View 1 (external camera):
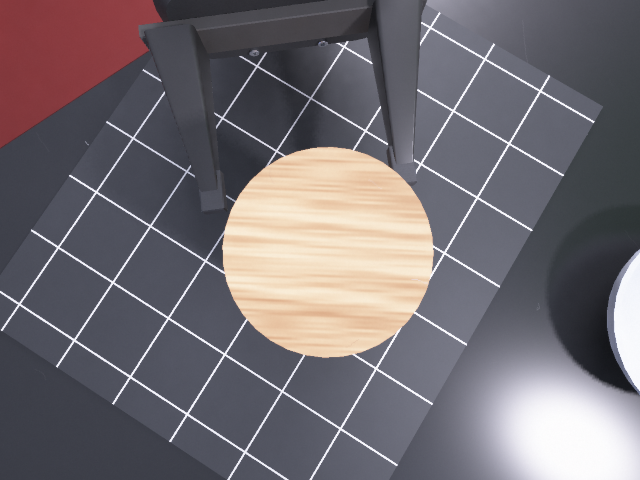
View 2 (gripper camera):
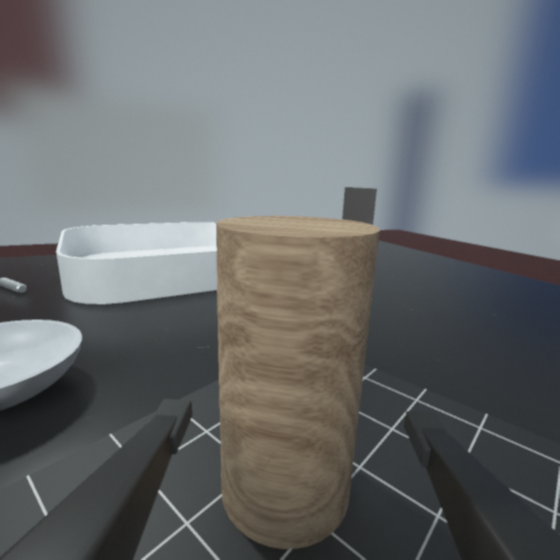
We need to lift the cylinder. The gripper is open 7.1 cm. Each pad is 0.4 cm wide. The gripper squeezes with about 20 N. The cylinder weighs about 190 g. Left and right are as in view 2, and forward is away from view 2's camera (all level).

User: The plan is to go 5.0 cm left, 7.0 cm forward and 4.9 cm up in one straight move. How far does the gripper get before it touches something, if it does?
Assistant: About 2.2 cm
